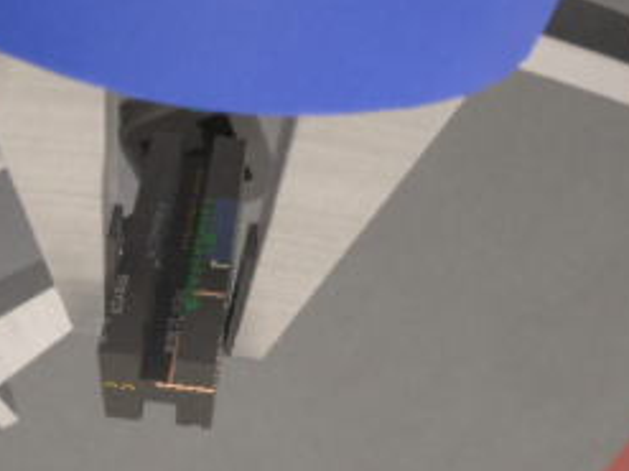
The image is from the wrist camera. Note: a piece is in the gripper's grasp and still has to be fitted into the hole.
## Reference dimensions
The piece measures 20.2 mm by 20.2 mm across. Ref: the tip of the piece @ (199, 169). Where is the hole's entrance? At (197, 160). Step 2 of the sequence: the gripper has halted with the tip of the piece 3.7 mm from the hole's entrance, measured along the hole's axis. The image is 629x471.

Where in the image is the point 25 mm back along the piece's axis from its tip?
(185, 244)

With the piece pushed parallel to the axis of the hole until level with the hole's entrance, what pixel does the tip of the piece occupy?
(197, 160)

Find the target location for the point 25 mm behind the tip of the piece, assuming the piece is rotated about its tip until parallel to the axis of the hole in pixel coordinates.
(217, 236)

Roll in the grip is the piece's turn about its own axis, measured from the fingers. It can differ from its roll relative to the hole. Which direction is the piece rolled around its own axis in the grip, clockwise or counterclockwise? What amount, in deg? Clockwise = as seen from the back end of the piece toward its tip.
5° counterclockwise

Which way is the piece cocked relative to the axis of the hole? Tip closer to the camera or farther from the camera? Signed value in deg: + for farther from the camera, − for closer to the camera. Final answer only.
-2

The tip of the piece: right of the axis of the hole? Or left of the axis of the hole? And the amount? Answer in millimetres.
0.1 mm left

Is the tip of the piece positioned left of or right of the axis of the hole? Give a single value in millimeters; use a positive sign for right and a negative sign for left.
-0.1

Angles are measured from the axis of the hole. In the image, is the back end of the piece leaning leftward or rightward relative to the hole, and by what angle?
Leftward, 16°

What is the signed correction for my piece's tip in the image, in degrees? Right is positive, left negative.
-16°

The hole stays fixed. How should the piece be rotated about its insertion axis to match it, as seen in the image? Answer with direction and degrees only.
counterclockwise 21 degrees

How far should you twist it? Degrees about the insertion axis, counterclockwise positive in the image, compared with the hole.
+21
